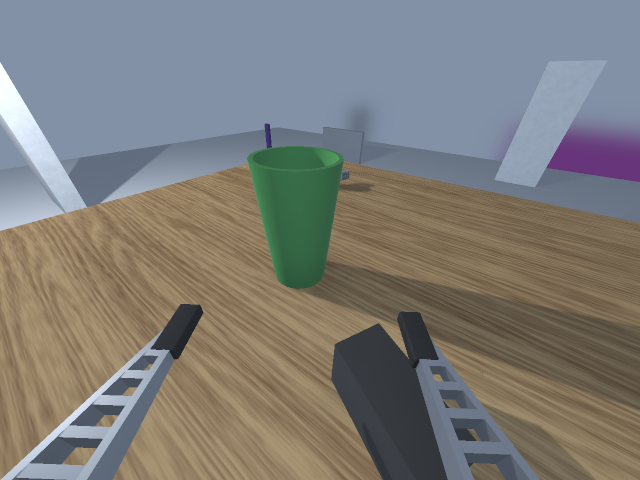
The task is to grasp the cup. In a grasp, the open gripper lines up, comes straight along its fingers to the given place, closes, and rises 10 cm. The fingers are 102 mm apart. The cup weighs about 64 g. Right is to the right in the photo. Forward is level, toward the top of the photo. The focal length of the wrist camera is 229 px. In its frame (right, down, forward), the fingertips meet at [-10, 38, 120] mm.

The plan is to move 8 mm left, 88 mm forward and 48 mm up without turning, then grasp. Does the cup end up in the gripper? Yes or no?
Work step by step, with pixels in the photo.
Open fingertips: [225, 166] and [366, 171]
Their height above the table: 101 mm
Way in: clear.
The fingers overlap it by 30 mm from their tips.
Width at the pads: 65 mm
Once gripped, the pads press on it about 10° from head-on.
Weight: about 64 g
Center of mass: [298, 223]
The pads can hold that.
Answer: Yes
